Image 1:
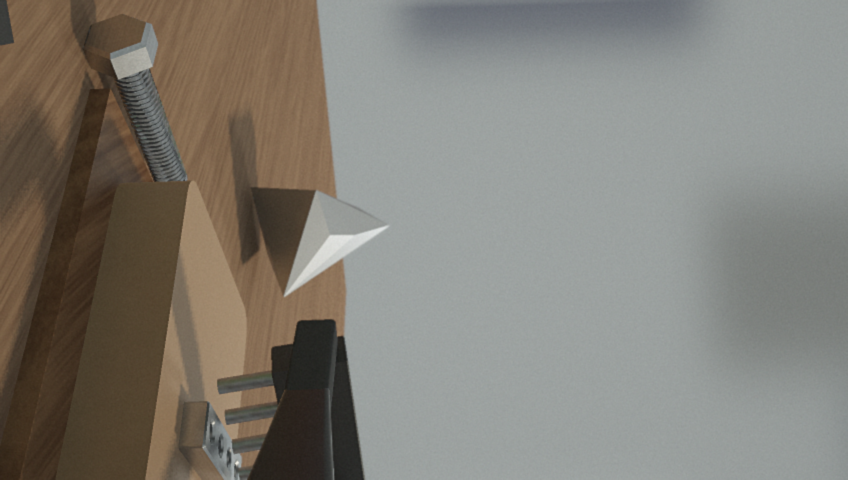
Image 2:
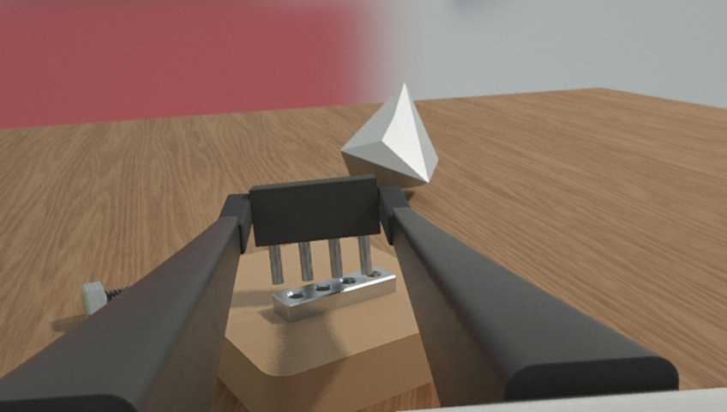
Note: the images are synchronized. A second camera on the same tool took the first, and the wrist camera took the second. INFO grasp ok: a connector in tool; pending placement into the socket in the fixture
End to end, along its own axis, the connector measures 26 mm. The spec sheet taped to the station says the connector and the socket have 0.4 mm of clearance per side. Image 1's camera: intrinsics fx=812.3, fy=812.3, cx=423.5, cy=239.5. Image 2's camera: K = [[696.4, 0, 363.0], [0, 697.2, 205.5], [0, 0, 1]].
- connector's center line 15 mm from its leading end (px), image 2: [317, 223]
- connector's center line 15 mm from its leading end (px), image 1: [301, 420]
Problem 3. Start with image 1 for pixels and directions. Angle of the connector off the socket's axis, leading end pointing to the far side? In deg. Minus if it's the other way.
-4
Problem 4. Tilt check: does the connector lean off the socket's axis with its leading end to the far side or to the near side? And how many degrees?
4° to the near side
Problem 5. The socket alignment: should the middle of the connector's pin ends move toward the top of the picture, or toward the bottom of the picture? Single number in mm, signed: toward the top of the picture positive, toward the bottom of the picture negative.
-4.0
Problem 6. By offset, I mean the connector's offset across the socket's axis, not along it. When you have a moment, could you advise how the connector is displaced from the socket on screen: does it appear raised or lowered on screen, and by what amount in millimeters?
Raised, 4.0 mm
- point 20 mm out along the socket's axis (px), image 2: [332, 212]
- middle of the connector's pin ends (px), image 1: [229, 432]
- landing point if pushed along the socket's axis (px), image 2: [322, 281]
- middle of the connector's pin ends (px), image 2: [322, 278]
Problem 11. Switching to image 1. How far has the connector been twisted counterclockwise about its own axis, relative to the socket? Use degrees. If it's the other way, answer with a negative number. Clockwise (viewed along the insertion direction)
-29
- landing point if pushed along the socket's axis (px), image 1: [224, 432]
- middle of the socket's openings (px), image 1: [225, 452]
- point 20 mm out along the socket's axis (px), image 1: [321, 448]
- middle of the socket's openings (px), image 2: [335, 284]
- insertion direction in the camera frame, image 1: [-1.00, 0.04, -0.02]
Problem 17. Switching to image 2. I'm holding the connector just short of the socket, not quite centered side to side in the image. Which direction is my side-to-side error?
Leftward.
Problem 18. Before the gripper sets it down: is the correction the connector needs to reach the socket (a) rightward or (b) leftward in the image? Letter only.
a
